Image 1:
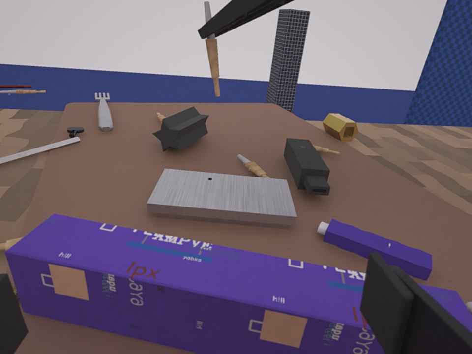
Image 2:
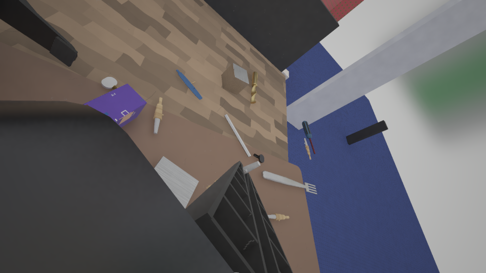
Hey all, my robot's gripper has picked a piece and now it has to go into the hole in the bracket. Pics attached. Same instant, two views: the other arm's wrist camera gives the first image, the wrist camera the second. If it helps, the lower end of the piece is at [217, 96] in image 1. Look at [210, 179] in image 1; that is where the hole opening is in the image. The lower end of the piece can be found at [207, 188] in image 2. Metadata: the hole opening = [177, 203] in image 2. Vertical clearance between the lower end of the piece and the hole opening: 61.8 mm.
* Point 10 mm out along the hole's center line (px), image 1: [210, 167]
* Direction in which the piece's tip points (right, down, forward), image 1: [0.11, 0.94, 0.33]
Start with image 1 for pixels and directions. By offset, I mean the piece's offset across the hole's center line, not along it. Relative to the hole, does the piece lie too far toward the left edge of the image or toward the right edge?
It lies too far toward the right edge.
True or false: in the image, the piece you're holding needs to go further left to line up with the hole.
True
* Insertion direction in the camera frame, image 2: [-0.65, 0.42, 0.63]
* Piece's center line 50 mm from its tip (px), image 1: [207, 10]
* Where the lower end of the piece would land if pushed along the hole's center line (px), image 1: [212, 179]
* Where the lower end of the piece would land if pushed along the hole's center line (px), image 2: [175, 204]
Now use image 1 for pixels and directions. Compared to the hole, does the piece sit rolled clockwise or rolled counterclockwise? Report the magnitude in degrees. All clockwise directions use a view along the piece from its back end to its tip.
Can't tell exactly from this view: somewhere between 35.0° clockwise and 28.0° counterclockwise. I'd look again from closer, or from another side.
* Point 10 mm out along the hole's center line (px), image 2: [181, 201]
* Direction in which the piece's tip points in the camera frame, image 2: [-0.78, 0.46, 0.43]
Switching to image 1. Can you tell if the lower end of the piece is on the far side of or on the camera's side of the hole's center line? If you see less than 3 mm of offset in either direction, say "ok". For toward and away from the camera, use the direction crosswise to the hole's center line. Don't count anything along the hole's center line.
ok
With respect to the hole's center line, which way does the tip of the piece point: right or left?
Right
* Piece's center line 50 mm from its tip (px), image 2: [253, 165]
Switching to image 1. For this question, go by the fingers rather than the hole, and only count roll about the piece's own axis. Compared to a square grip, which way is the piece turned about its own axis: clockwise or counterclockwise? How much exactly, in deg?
Hard to tell from this view: probably between 35.0° clockwise and 29.0° counterclockwise. A closer look or another angle would help.
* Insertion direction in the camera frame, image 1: [-0.09, 0.89, 0.45]
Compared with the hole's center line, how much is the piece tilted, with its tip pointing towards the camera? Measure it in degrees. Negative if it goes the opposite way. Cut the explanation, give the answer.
8.5
